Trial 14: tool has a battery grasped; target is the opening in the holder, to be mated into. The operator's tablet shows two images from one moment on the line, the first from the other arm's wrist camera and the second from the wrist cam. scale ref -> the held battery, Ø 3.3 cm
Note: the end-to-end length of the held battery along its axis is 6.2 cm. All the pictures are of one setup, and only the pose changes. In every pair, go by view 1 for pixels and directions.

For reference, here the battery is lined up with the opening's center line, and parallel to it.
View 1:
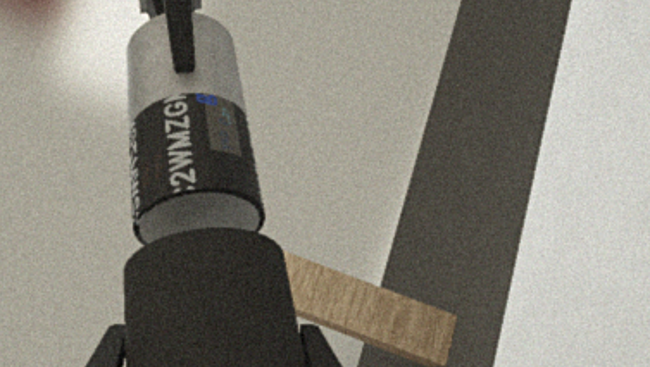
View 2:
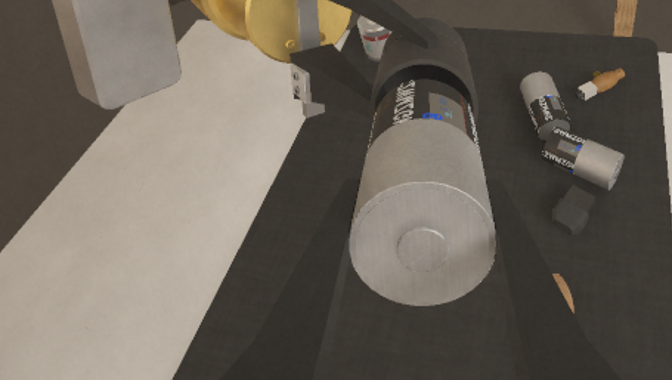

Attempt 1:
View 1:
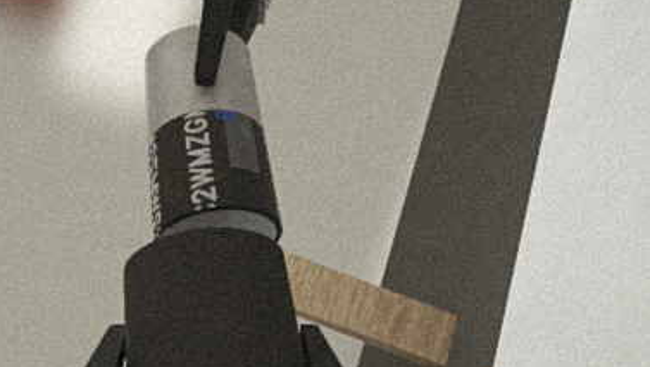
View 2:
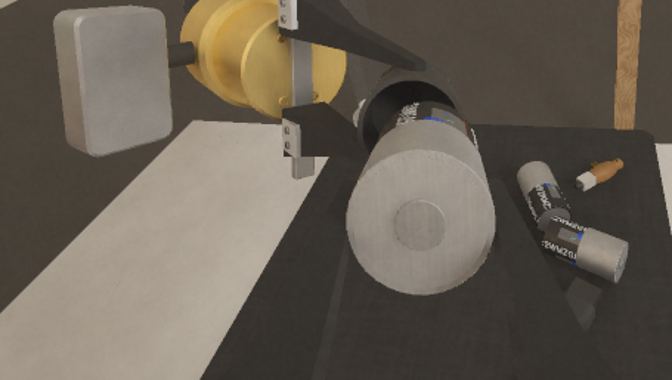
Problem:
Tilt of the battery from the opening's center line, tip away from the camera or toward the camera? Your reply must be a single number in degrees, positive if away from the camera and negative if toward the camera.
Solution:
+1.7

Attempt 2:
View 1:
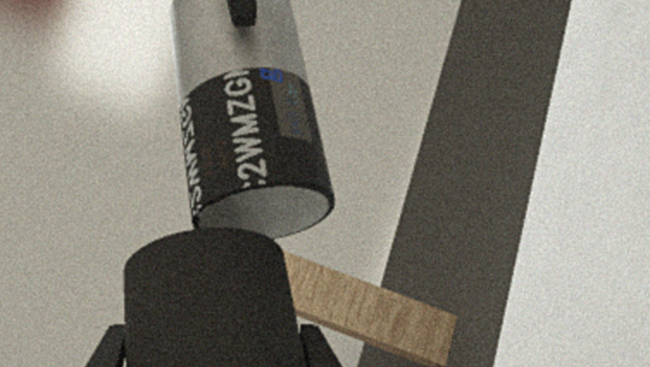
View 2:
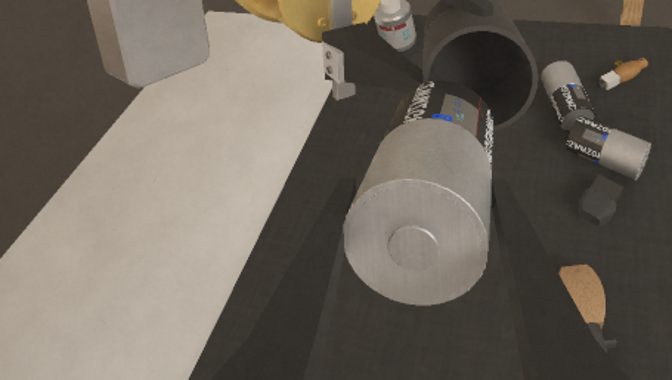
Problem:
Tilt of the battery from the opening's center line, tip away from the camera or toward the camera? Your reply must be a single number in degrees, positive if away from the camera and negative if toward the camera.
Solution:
+7.9

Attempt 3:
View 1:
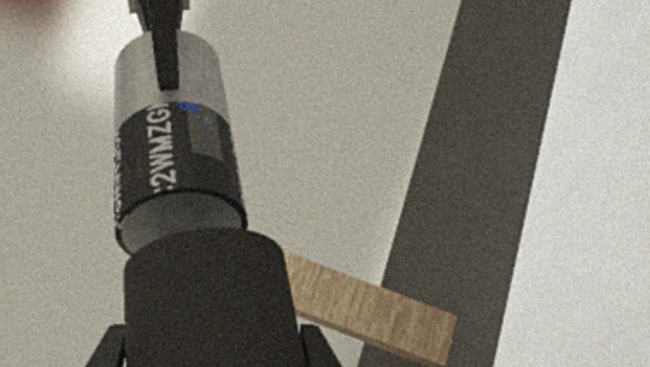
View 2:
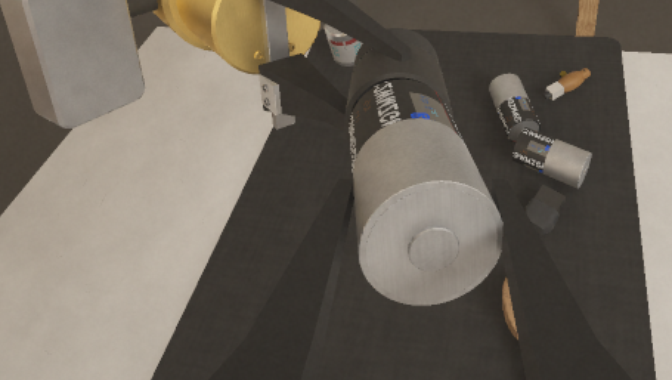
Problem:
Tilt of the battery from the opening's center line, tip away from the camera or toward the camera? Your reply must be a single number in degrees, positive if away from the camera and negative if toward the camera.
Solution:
-5.8

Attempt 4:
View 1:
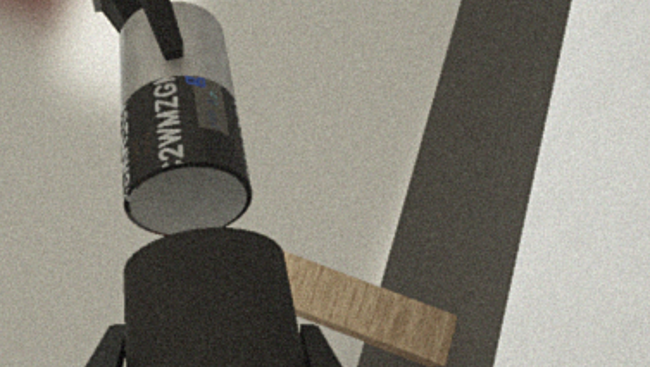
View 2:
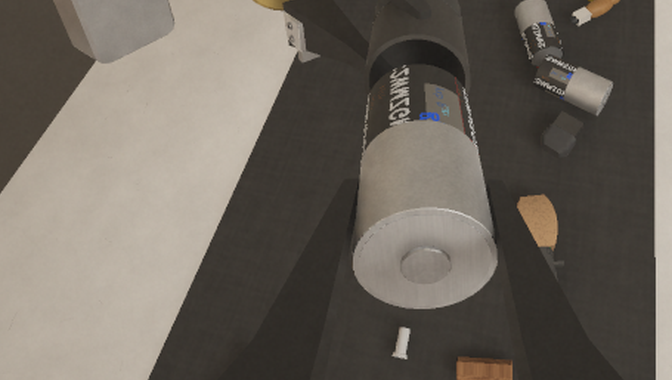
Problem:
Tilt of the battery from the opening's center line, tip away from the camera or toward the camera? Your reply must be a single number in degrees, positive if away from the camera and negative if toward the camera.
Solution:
-2.0

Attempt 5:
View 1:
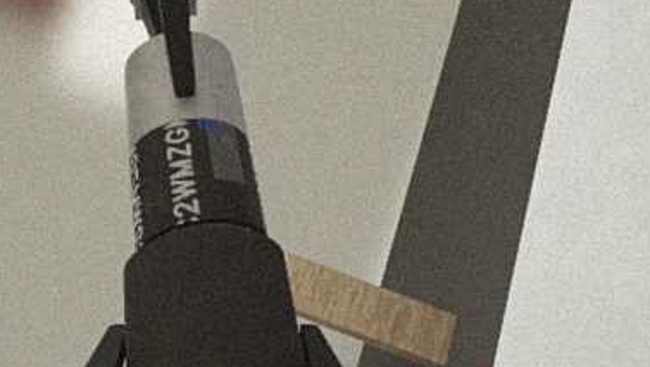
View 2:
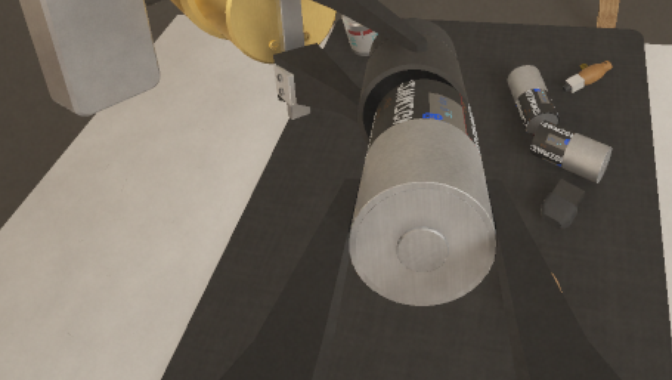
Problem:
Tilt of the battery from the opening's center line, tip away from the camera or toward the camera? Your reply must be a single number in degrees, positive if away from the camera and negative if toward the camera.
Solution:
+1.8
